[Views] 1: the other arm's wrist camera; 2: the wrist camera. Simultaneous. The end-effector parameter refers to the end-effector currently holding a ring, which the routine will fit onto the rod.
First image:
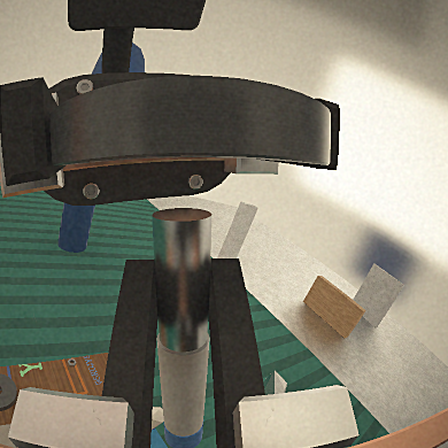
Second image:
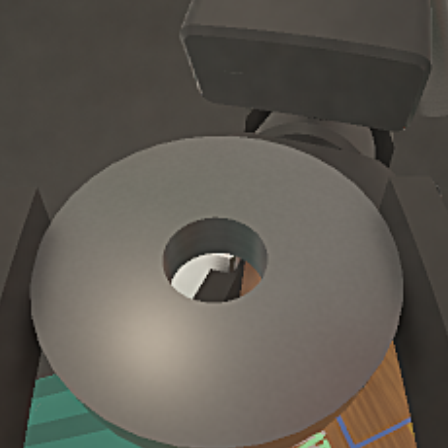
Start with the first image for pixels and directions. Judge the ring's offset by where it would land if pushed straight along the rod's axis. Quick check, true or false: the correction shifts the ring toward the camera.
False
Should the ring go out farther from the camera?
Yes
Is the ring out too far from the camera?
No
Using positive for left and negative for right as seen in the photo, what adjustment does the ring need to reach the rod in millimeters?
+2 mm
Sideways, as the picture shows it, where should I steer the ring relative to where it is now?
Further left
